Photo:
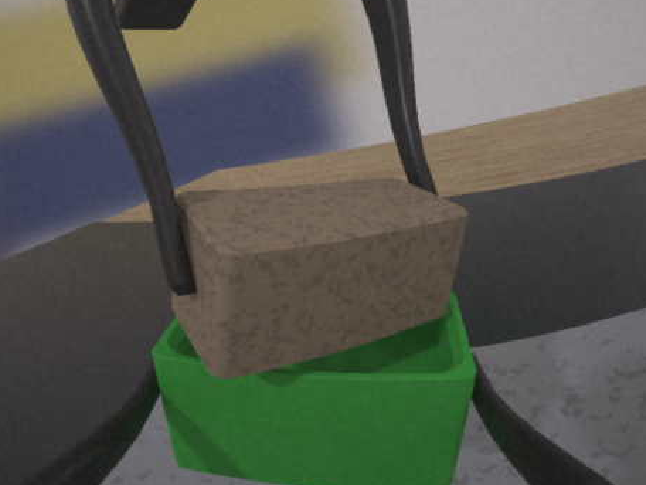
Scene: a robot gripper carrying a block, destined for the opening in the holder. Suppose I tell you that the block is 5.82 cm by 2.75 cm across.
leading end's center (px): [315, 317]
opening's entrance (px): [317, 326]
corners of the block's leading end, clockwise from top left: [172, 306], [378, 270], [445, 315], [216, 381]
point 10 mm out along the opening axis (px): [317, 290]
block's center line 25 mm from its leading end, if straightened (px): [314, 214]
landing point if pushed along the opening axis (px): [315, 337]
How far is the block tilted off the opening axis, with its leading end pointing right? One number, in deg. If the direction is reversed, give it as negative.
-7
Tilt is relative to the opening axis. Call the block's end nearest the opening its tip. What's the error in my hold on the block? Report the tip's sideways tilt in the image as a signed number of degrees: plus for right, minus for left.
-7°
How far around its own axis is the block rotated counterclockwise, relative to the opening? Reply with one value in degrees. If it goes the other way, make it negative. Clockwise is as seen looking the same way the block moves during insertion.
38
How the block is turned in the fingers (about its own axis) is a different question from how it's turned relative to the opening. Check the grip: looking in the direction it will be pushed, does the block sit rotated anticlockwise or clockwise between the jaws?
It sits rotated clockwise between the jaws.
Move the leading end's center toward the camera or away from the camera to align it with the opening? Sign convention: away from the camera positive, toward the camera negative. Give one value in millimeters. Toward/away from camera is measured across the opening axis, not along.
4.7
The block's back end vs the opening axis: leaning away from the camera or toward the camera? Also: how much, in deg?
toward, 1°
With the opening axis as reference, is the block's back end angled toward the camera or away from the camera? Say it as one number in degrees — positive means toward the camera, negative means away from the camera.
1
